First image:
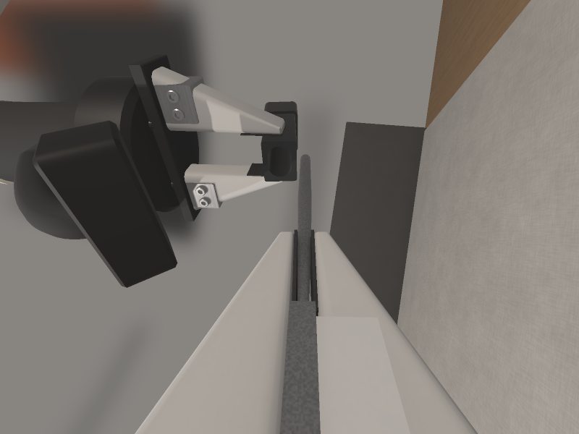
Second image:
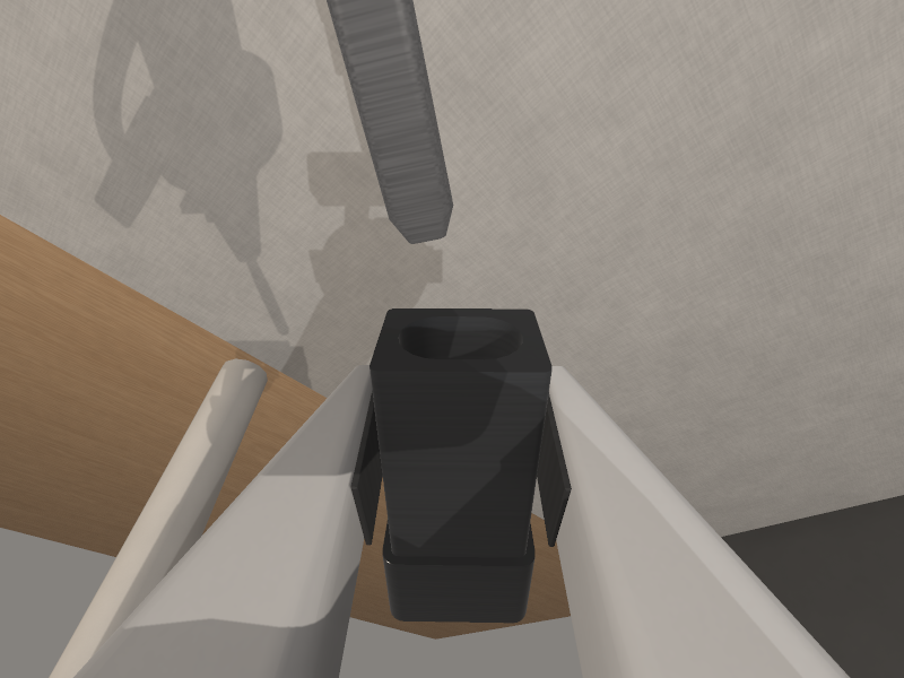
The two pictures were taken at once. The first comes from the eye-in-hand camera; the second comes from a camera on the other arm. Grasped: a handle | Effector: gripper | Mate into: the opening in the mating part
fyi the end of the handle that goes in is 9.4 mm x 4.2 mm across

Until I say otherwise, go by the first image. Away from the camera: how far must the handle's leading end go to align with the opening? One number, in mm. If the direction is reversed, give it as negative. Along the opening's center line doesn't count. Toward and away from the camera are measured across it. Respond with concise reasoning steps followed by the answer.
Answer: The first image: leading end at (305, 162), opening at (279, 162)
The second image: leading end at (427, 238), opening at (460, 336)
Let g be the gap along the axis, d the offset away from the first image's camera, and s the offset to the right in the first image
s ≈ 12.0 mm
In the first image it looks -0.7 mm out along the axis: 0.48 g + 0.87 d - 0.08 s = -0.7
In the second image it looks 14.3 mm out along the axis: 0.87 g + 0.5 s = 14.3
Solving: g = 9.5 mm, d = -5.0 mm
=> 5.0
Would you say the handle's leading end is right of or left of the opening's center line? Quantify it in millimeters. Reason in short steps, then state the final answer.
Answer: Leading end at (305, 162), opening at (279, 162)
Gap along the axis ≈ 9.6 mm
Pushed straight in, it lands at (304, 152)
Its miss has a component of 24.9 px right
Scale that way ≈ 2.08 px/mm
Offset = 24.9 / 2.08 = 12.0 mm
=> right, 12.0 mm
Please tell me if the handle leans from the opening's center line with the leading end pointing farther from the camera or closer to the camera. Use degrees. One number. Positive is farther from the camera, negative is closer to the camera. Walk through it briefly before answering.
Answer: Leading end at (305, 162)
50 mm back along its center line: (304, 214)
If it were straight, that would be at (313, 241)
The difference has a component of 24.3 px closer to the camera
At about 2.49 px/mm, that's 24.3 / 2.49 = 9.8 mm
Its back end leans asin(9.8 / 50) = 11° that way, so its leading end points farther from the camera
=> 11
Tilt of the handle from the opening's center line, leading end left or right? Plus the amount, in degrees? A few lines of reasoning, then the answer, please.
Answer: Leading end at (305, 162)
50 mm back along its center line: (304, 214)
If it were straight, that would be at (313, 241)
The difference has a component of 9.2 px left
At about 3.36 px/mm, that's 9.2 / 3.36 = 2.7 mm
Its back end leans asin(2.7 / 50) = 3° that way, so its leading end points right
=> right, 3 deg
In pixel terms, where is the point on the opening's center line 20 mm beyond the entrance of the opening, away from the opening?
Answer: (278, 184)
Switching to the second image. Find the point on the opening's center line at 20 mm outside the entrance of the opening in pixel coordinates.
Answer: (462, 178)
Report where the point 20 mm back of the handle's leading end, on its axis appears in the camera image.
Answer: (389, 82)
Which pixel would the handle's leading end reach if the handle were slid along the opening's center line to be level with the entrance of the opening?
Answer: (429, 298)
